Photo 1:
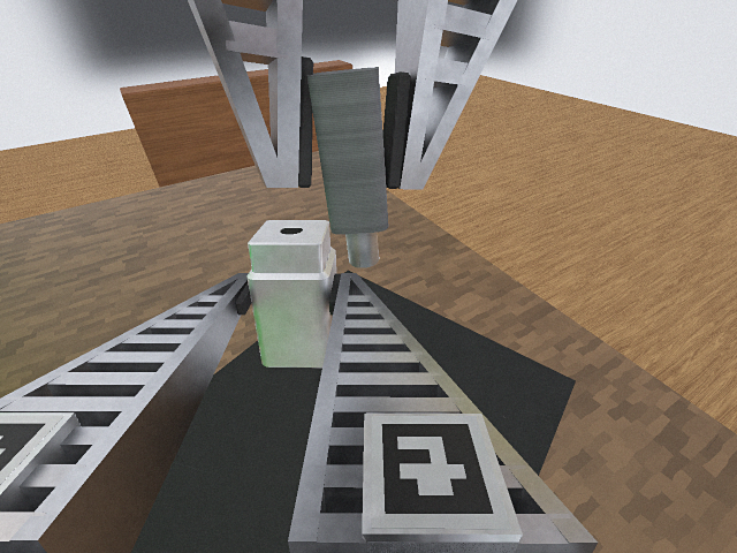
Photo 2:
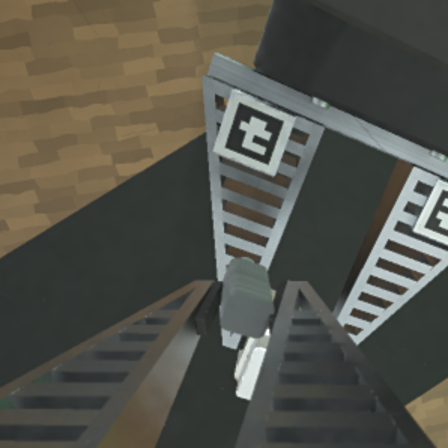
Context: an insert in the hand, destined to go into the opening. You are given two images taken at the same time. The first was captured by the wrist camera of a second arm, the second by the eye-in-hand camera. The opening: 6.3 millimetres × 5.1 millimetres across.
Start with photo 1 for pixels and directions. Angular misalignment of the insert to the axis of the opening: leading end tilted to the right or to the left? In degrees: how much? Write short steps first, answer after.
Leading end at (364, 260)
30 mm back along its center line: (344, 71)
If it were straight, that would be at (362, 70)
The difference has a component of 20.3 px to the left
At about 7.06 px/mm, that's 20.3 / 7.06 = 2.9 mm
Its tail end leans asin(2.9 / 30) = 6° that way, so its leading end points to the right
So: 6° right

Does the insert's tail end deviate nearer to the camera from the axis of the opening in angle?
yes

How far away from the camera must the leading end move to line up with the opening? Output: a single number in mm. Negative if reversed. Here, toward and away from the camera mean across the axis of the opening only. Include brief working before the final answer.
Photo 1: leading end at (364, 260), opening at (291, 230)
Photo 2: leading end at (244, 266), opening at (274, 381)
Let g be the gap along the axis, d the offset away from photo 1's camera, and s the offset to the right in photo 1
s ≈ 15.4 mm
In photo 1 it looks -6.4 mm out along the axis: 0.95 g + 0.33 d - 0.03 s = -6.4
In photo 2 it looks -28.6 mm out along the axis: 0.59 g + 0.8 d - 0.12 s = -28.6
Solving: g = 7.2 mm, d = -38.8 mm
So: +38.8
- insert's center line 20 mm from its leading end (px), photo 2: (246, 297)
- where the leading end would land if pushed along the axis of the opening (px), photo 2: (247, 256)
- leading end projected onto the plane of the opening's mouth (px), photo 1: (364, 294)
